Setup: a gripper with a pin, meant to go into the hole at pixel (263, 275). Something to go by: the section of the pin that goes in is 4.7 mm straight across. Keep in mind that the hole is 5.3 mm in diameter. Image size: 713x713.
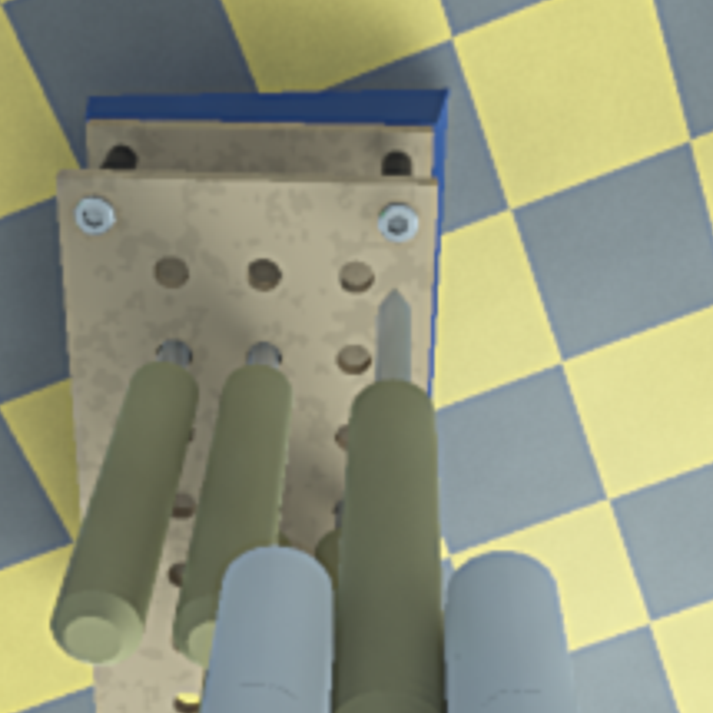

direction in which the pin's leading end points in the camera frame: [0.07, -0.46, 0.89]
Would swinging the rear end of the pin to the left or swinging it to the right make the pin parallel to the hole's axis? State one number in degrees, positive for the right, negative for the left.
+1
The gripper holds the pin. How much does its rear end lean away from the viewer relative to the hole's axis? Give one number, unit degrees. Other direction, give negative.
+1
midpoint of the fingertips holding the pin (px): [388, 651]
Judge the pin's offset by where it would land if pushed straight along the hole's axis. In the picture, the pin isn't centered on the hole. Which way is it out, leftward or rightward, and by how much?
Rightward, 19.0 mm
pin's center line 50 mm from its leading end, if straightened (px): [397, 479]
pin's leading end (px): [394, 290]
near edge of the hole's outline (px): [264, 258]
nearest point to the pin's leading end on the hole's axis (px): [259, 297]
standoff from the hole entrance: 7.7 mm
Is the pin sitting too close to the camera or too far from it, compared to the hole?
Too close
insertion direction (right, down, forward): [0.06, -0.45, 0.89]
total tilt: 1 deg
